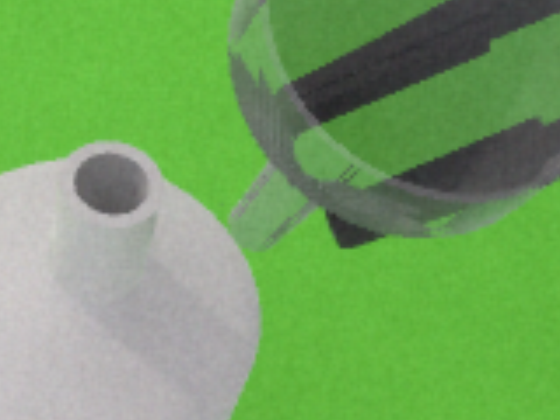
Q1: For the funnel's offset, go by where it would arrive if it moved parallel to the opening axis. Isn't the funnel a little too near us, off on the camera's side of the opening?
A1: Yes

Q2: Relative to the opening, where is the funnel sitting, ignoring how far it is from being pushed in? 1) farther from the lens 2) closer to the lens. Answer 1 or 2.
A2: 2

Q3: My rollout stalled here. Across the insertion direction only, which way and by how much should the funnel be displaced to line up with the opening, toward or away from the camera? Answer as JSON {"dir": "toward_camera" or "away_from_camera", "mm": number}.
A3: {"dir": "away_from_camera", "mm": 1.8}

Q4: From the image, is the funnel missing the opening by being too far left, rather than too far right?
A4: No

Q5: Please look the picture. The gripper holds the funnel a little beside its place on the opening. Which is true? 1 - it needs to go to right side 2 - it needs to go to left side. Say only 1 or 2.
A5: 2

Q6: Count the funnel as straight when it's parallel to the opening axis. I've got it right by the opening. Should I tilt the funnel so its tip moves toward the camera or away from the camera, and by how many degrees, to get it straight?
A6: Tip toward the camera, 12.8°

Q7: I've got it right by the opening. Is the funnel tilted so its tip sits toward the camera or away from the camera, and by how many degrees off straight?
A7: Tip away from the camera, 12.8°

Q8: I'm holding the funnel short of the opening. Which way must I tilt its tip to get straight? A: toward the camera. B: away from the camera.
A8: A

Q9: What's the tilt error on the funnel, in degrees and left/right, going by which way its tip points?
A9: 9.0° left
